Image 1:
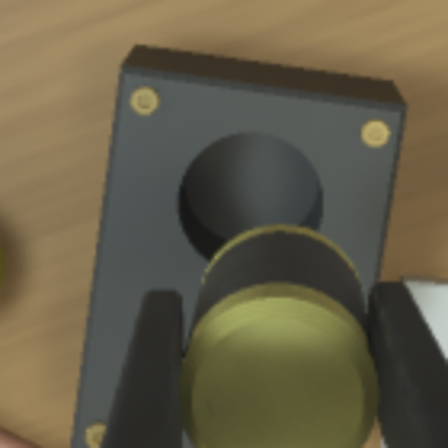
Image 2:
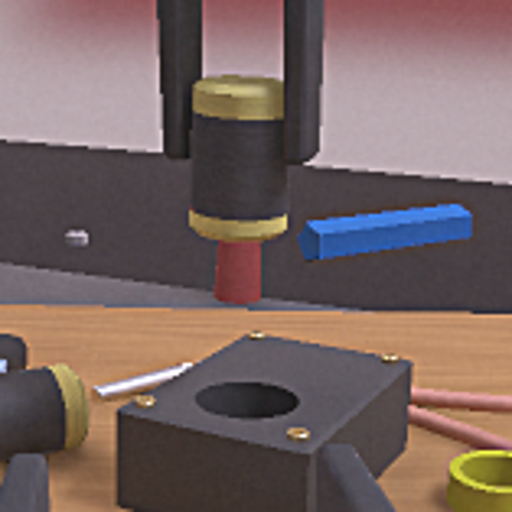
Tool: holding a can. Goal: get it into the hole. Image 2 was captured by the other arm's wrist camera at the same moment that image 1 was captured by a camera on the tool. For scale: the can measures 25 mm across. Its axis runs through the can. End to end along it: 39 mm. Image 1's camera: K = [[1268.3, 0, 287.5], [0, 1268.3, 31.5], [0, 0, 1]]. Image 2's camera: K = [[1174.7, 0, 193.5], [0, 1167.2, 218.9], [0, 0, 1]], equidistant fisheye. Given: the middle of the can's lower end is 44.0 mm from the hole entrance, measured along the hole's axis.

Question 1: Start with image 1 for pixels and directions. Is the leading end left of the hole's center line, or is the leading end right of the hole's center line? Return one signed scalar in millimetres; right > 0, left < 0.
5
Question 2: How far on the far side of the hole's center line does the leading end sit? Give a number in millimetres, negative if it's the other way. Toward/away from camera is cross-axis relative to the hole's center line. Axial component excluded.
3
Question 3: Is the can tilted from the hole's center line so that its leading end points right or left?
Right
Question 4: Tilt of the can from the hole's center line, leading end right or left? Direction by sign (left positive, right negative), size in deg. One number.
-2
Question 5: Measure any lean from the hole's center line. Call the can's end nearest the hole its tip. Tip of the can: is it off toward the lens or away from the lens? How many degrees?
Away from the lens, 2°
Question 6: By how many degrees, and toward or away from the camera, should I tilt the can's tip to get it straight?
2 degrees, toward the camera.
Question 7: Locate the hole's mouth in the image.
[250, 204]
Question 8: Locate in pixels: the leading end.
[281, 301]
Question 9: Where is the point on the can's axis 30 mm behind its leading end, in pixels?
[278, 375]
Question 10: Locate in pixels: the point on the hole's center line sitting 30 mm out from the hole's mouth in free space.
[248, 253]
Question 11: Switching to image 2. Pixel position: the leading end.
[237, 231]
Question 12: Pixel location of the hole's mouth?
[247, 399]
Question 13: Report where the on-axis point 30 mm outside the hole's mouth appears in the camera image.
[251, 289]
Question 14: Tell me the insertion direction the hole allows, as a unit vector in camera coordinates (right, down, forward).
[-0.02, 0.98, 0.21]
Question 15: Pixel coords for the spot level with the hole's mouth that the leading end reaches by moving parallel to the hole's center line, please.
[232, 393]
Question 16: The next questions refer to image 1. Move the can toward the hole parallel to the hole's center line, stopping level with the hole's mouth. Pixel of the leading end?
[278, 220]
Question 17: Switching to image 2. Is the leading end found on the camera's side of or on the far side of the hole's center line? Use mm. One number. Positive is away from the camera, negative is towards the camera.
5
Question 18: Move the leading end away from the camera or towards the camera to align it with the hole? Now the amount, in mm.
Towards, 5 mm
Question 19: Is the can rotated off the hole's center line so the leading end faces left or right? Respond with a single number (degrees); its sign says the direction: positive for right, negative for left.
-1
